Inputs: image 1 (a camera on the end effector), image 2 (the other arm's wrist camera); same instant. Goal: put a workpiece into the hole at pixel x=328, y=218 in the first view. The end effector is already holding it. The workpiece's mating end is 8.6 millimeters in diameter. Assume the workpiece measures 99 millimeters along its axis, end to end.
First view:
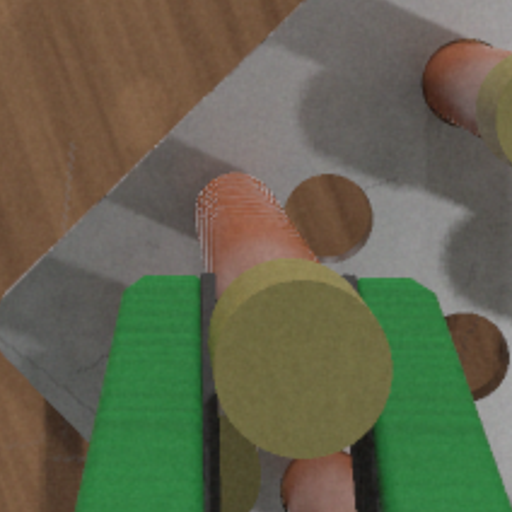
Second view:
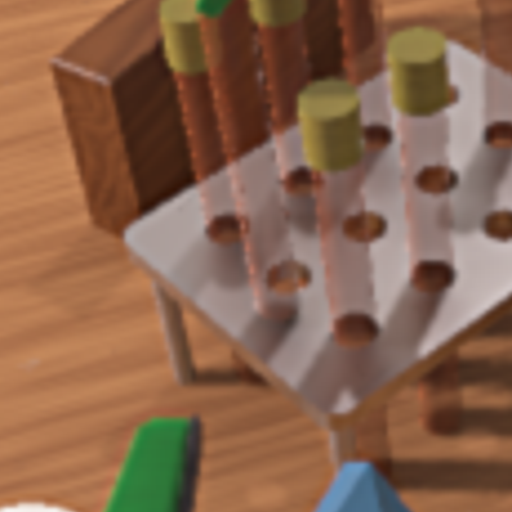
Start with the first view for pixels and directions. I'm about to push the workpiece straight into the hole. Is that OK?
No. Move the workpiece 9.6 mm right and 0.7 mm down in the image. Then push it straight in.
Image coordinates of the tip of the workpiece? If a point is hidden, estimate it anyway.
[235, 213]
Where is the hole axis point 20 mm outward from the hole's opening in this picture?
[343, 242]
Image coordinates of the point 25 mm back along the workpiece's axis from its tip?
[246, 238]
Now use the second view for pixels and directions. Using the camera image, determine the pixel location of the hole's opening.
[288, 277]
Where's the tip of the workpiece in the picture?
[279, 306]
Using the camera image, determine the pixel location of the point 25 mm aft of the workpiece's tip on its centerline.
[261, 208]
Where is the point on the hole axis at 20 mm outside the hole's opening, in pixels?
[277, 201]
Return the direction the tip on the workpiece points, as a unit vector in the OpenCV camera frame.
[0.13, 0.73, 0.67]
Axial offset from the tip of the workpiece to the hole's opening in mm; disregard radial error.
1.7 mm
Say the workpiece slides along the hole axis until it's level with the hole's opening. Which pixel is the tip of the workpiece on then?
[280, 312]
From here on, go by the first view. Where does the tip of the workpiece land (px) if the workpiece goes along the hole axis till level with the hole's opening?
[235, 211]
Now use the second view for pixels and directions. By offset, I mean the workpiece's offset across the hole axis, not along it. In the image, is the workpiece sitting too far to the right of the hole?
No
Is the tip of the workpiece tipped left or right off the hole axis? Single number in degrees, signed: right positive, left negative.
1
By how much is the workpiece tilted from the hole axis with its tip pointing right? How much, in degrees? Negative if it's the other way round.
1
